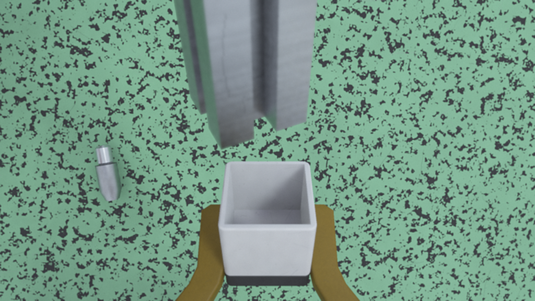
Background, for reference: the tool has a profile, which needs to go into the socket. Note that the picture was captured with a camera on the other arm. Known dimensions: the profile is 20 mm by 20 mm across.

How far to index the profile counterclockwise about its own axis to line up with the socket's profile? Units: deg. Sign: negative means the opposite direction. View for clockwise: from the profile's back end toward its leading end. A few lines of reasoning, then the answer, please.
Across its leading end, its midline runs from x=204, y=121 to x=284, y=97
Matched to the socket, that would run from x=202, y=109 to x=289, y=108
So it's rolled about 26° counterclockwise
Final answer: -26
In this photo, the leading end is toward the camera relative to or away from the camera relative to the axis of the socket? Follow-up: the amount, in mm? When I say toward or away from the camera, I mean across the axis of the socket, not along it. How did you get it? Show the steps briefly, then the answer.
Leading end at x=246, y=108, socket at x=267, y=191
Gap along the axis ≈ 23.4 mm
Pushed straight in, it lands at x=249, y=179
Its miss has a component of 12.7 px away from the camera
Scale that way ≈ 2.78 px/mm
Offset = 12.7 / 2.78 = 4.6 mm
Final answer: 4.6 mm away
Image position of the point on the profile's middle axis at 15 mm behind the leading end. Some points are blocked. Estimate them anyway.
x=243, y=49
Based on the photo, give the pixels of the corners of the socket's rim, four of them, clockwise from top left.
x=230, y=164, x=304, y=164, x=310, y=224, x=224, y=224
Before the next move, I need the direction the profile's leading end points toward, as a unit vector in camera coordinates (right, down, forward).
[0.00, 0.72, 0.70]
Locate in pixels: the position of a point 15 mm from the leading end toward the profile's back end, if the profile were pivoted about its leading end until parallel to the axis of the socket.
x=243, y=48
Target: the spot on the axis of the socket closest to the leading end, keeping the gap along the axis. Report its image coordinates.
x=267, y=120
